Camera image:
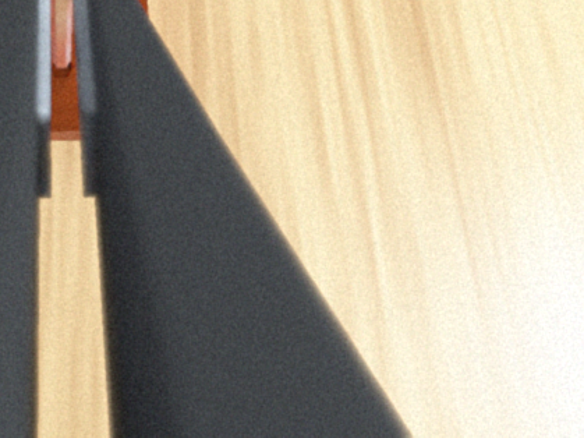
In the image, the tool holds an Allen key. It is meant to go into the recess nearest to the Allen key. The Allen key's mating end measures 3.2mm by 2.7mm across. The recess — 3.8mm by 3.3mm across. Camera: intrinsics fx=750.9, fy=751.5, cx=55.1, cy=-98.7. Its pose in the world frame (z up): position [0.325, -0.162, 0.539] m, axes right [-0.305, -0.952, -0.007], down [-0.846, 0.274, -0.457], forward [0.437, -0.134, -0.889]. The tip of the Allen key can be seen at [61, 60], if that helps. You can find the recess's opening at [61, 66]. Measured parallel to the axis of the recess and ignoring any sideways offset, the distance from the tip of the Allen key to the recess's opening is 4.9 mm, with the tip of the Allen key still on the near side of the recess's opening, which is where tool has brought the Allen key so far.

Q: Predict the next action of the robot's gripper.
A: It's lined up and straight, so push it straight in.
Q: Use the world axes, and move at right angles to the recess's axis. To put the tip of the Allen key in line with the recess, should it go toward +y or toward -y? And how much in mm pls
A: -y, 0.1 mm
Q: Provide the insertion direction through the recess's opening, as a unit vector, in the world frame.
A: [0.00, 0.00, -1.00]
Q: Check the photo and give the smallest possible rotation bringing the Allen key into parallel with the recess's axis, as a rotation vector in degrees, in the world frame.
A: [0, 0, 0]
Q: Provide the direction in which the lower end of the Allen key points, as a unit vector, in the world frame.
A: [0.00, 0.00, -1.00]
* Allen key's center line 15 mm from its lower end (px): [61, 34]
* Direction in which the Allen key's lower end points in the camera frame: [0.01, 0.46, 0.89]
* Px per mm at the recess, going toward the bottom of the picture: 5.5
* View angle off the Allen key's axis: 15°
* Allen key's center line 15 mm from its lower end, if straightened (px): [61, 34]
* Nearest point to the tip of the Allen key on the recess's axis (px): [61, 58]
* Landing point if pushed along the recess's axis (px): [61, 67]
